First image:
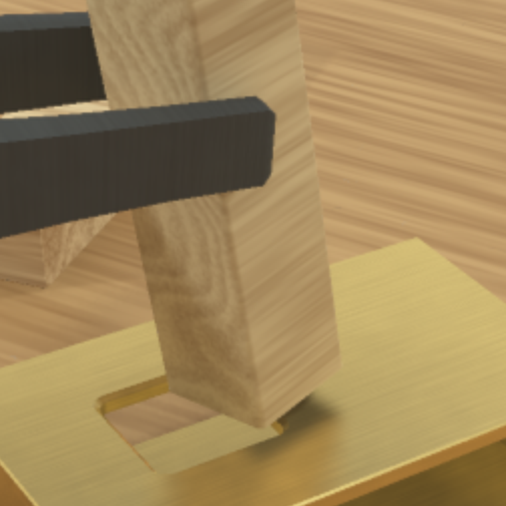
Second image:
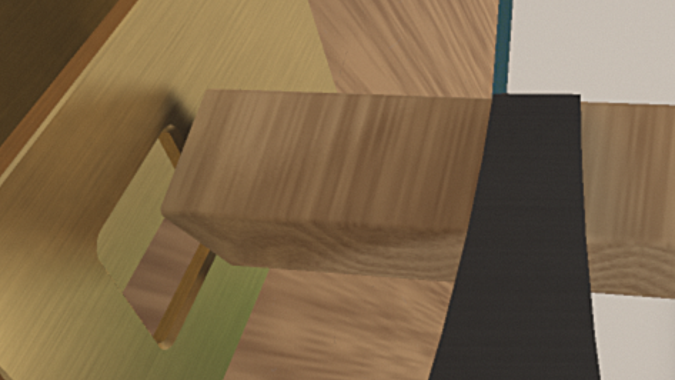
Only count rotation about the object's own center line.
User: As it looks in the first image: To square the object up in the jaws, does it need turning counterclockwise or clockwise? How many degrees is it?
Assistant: Clockwise, 24 degrees
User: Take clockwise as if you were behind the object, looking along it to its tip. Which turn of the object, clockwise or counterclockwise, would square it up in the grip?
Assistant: Clockwise
